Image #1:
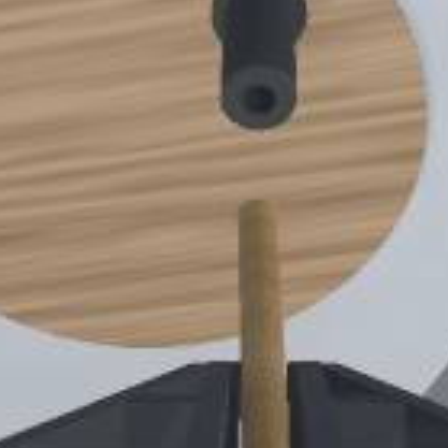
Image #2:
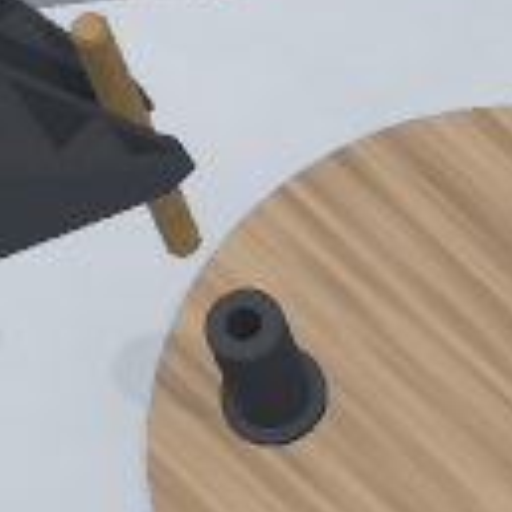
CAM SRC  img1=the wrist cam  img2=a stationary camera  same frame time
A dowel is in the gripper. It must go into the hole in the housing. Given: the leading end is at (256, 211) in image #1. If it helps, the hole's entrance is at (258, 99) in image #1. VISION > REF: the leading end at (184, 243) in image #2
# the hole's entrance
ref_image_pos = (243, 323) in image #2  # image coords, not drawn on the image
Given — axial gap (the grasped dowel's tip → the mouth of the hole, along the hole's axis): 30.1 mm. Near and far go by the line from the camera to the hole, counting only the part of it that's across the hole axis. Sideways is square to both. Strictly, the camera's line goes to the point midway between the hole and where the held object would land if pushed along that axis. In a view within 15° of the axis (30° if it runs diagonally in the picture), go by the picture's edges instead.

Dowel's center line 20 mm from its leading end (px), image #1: (261, 321)
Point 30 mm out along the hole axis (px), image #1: (257, 231)
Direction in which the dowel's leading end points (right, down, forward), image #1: [-0.03, -0.59, 0.81]
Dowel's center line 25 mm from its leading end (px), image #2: (145, 155)
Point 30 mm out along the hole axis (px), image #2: (204, 230)
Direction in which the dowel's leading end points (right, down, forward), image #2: [0.05, 0.43, 0.90]
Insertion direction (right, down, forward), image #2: [0.03, 0.41, 0.91]
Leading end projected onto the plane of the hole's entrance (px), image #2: (224, 336)
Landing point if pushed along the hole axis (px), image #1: (257, 81)

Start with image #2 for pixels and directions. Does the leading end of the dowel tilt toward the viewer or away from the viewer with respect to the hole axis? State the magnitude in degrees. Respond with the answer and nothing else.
Toward, 2°

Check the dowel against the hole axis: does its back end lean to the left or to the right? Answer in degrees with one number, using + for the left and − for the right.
0
